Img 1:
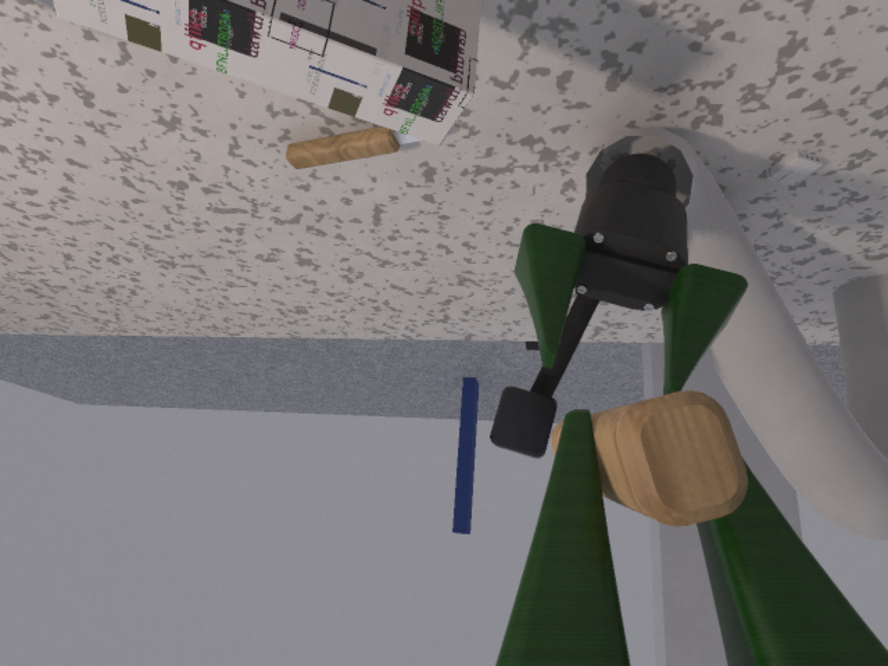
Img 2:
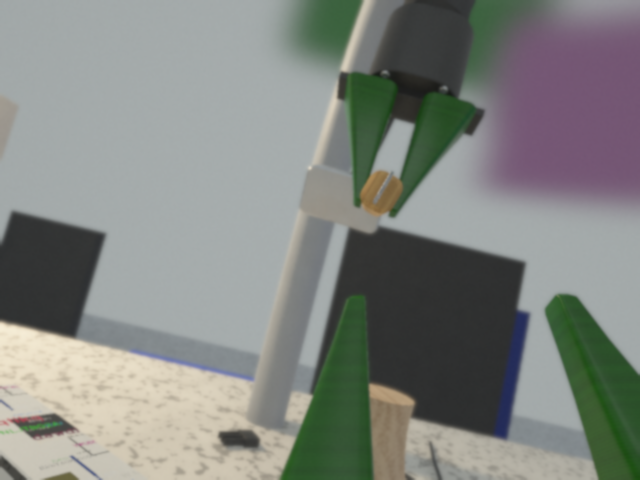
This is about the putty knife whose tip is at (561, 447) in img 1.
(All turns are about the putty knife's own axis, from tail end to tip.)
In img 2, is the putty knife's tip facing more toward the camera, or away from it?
Toward
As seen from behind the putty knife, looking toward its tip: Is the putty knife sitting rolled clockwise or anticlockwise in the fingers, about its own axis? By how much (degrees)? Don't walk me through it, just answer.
13 degrees anticlockwise
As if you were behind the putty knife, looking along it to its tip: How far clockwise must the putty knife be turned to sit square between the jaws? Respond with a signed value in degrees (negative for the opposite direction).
+13
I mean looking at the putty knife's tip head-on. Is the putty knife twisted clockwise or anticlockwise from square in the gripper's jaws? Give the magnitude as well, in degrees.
13 degrees clockwise
